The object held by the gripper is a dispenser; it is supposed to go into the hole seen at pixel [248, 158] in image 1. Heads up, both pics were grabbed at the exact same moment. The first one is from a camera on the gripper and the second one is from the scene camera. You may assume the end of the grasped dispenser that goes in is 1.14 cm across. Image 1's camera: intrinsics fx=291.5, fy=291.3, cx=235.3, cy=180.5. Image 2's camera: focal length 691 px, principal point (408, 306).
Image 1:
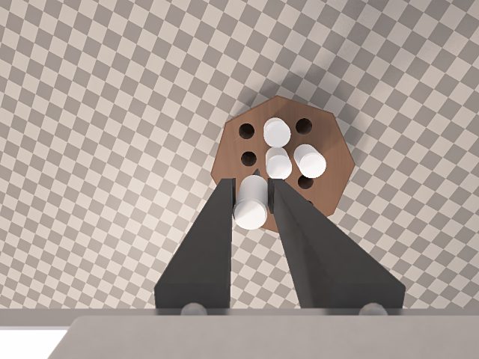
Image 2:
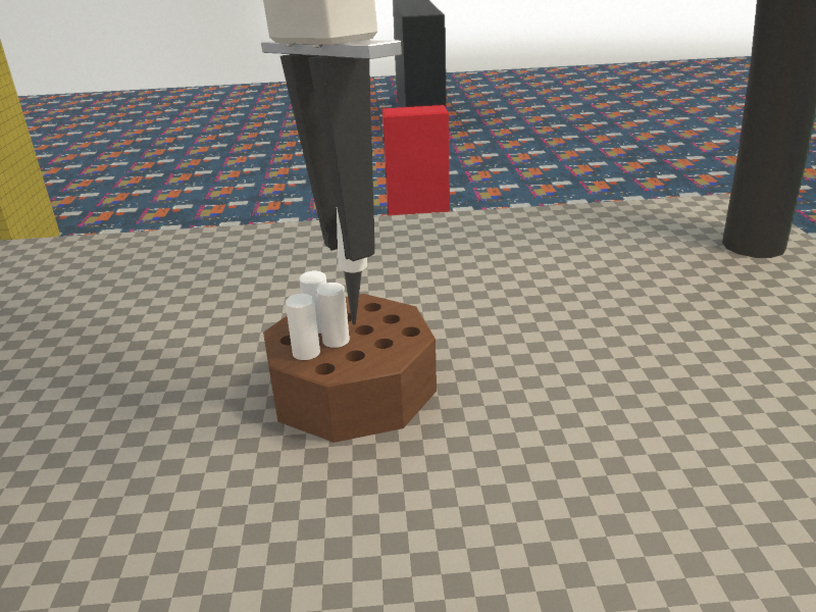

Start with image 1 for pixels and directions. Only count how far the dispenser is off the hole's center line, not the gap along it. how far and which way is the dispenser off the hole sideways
7 mm right
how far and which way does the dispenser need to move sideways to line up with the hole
7 mm left
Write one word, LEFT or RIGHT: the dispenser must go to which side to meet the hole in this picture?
LEFT
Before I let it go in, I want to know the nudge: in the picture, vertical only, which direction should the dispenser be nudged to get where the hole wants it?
Up
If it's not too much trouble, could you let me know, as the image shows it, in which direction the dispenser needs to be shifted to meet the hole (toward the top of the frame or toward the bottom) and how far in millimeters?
Toward the top of the frame, 5 mm
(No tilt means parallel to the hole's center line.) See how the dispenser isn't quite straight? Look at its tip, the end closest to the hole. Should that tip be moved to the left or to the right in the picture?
Left
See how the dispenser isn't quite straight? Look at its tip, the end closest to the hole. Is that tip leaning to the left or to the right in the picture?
Right
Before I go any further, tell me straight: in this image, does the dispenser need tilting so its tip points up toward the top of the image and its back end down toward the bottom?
No
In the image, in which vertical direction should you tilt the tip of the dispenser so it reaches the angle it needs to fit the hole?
Down
